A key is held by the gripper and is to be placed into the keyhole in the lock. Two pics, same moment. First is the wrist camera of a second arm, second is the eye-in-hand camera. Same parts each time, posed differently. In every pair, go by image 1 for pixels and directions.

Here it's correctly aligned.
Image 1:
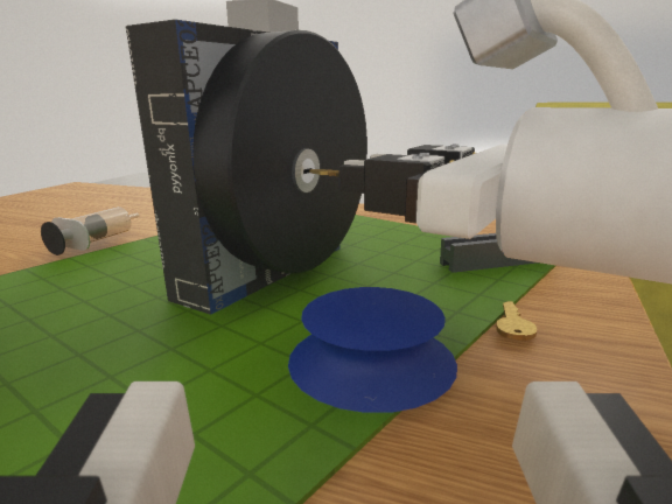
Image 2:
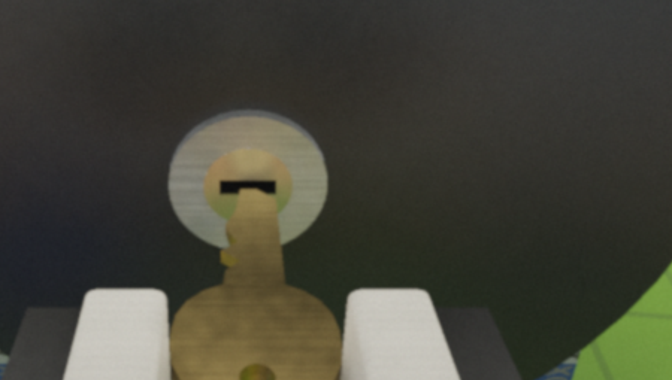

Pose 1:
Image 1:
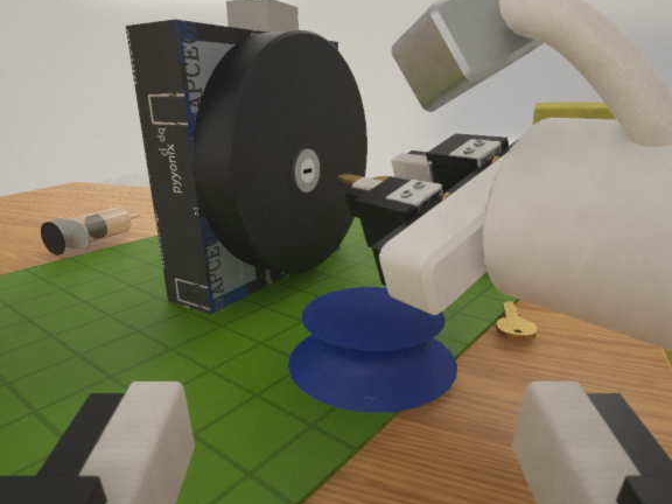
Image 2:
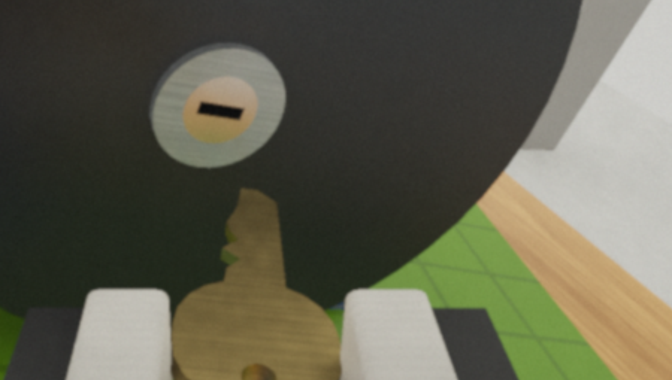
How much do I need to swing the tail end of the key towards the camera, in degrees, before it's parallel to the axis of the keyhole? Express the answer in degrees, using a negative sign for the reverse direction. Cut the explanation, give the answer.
-18

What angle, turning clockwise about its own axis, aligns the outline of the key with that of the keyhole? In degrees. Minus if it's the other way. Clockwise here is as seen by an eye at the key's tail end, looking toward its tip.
+12

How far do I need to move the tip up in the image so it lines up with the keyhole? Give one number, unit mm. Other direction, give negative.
+2

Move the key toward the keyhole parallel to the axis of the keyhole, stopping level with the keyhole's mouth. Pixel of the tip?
x=305, y=174

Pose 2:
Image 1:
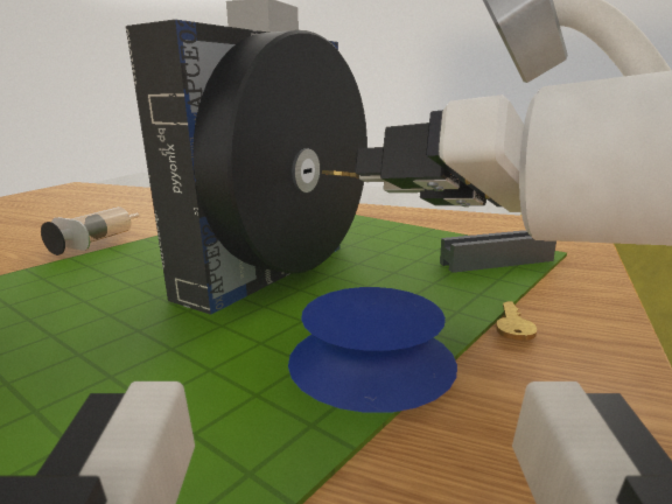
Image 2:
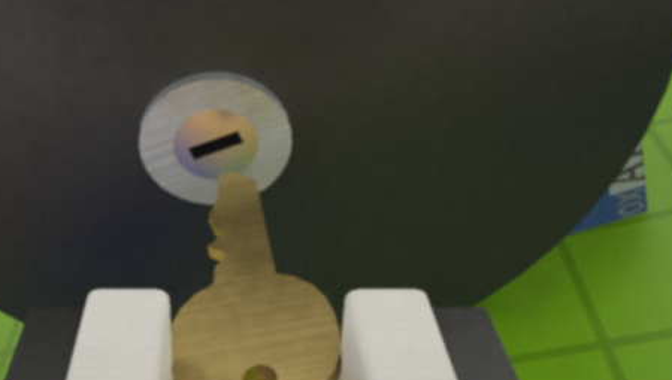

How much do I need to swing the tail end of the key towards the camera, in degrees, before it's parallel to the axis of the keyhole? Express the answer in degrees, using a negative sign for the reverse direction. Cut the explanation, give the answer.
+3

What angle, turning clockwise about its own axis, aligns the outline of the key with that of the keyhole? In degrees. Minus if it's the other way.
-13

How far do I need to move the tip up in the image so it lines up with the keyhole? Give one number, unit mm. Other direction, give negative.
0

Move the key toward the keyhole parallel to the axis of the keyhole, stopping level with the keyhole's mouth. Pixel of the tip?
x=309, y=170

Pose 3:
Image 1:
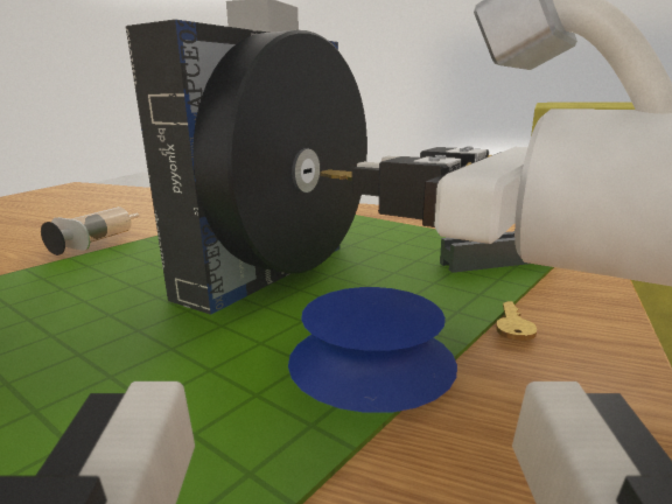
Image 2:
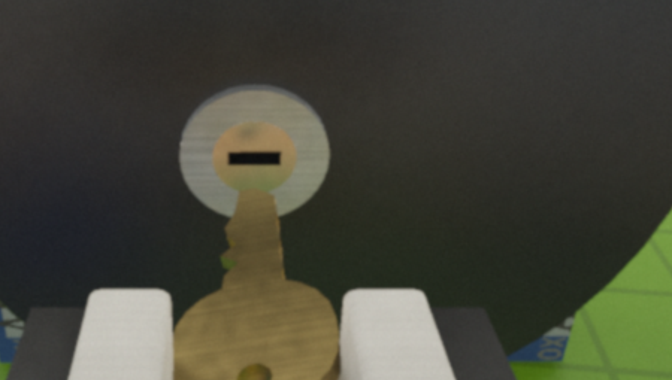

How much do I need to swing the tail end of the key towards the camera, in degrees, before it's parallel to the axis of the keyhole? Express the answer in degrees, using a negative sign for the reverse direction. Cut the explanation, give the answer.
0

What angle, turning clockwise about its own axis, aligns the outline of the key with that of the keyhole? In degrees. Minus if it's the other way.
+12

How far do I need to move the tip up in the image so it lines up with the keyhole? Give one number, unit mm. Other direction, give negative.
+1

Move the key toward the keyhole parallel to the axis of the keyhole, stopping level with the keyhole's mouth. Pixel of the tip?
x=306, y=172

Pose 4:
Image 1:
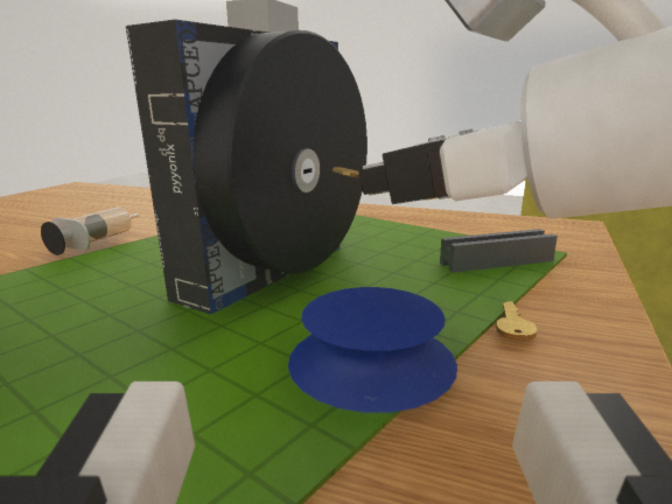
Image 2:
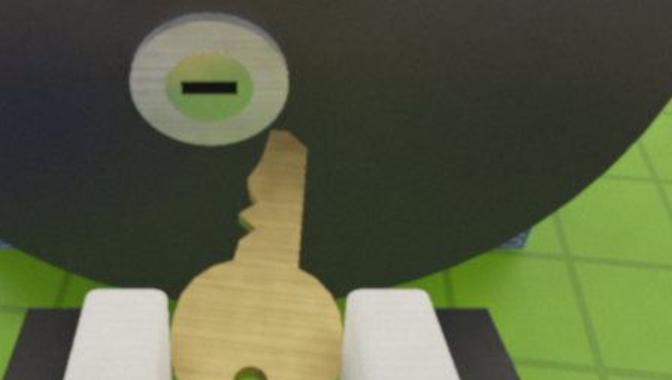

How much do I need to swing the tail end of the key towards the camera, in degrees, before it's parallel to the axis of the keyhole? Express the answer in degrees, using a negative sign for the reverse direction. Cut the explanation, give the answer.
-7

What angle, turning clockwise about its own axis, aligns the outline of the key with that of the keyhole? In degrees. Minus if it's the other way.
0

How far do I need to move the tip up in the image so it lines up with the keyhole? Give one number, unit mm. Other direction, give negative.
-2

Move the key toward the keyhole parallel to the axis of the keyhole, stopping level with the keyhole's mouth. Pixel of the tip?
x=317, y=167

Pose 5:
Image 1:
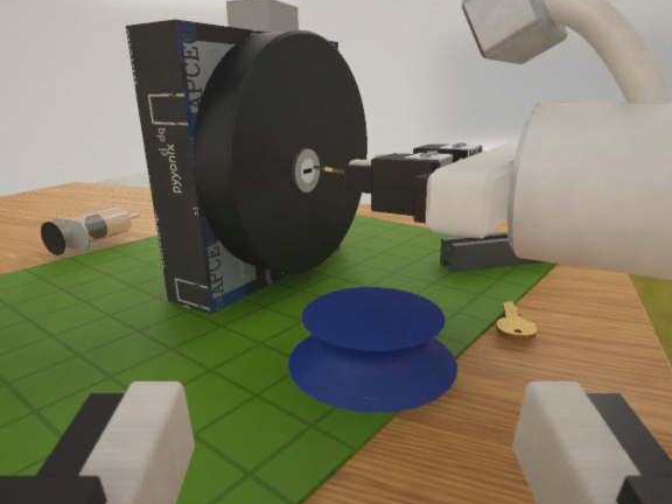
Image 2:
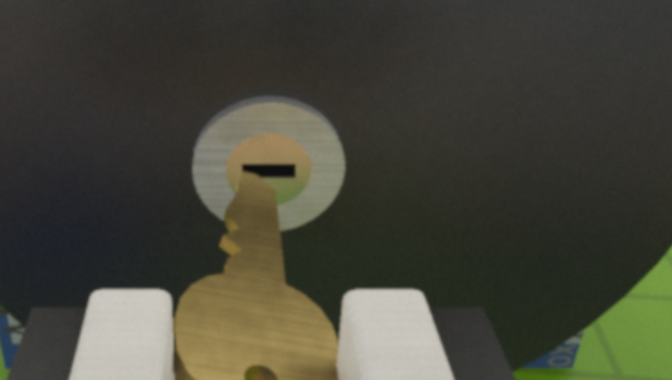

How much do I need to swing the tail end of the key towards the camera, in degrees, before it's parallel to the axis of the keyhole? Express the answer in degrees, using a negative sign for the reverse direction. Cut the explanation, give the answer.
+1

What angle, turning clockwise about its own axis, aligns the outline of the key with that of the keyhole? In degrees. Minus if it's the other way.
-15

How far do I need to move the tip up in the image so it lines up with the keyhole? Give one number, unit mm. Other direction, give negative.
-3

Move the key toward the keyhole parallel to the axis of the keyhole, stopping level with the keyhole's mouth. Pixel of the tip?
x=303, y=166
